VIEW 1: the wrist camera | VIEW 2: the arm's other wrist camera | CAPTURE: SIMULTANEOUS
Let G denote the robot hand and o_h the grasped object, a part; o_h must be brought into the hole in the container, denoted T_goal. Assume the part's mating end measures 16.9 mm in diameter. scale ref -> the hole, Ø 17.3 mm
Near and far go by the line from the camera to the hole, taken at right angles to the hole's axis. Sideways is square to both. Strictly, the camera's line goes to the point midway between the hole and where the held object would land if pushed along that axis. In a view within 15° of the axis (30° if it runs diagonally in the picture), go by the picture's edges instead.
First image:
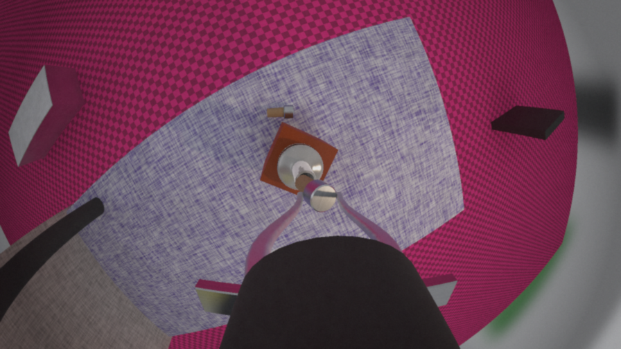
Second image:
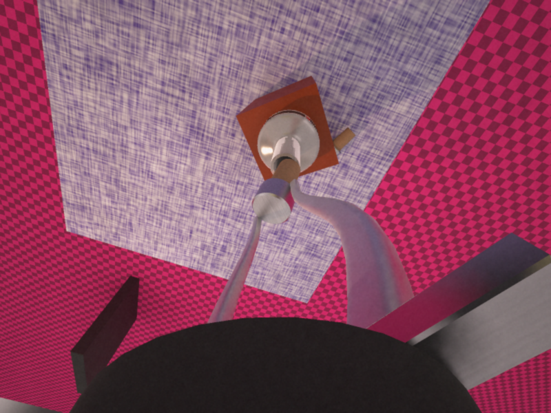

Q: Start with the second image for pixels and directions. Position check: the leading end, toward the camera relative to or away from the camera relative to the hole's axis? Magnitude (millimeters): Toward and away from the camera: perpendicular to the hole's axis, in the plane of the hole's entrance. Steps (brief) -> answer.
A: The second image: leading end at [289, 168], hole at [284, 167]
The first image: leading end at [302, 182], hole at [306, 180]
Let g be the gap along the axis, d the offset away from the second image's camera, and s the offset to the right in the second image
s ≈ 3.5 mm
In the second image it looks 0.4 mm out along the axis: 0.37 g + 0.93 d - 0.02 s = 0.4
In the first image it looks 0.3 mm out along the axis: 0.32 g - 0.26 d - 0.91 s = 0.3
Solving: g = 8.5 mm, d = -2.9 mm
=> Toward, 2.9 mm
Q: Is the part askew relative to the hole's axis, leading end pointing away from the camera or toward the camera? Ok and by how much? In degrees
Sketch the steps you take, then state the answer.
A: If it were straight, the part would be seen about 22° from end-on
It's seen about 35° from end-on
Its tail end leans 35 - 22 = 13° away from the camera, so its leading end points toward the camera
=> Toward, 13°
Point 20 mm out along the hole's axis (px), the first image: [308, 187]
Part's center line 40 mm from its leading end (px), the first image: [321, 196]
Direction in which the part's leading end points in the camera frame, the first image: [-0.41, -0.26, 0.87]
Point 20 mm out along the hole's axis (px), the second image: [283, 178]
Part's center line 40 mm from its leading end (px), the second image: [273, 204]
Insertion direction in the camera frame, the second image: [0.09, -0.50, 0.86]
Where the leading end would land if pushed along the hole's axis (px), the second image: [290, 164]
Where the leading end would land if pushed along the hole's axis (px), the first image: [301, 180]
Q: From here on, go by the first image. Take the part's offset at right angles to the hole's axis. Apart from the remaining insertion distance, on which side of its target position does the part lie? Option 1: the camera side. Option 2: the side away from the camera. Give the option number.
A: 1
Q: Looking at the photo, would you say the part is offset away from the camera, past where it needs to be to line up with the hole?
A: No
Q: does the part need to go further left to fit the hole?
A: no
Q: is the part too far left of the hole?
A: yes
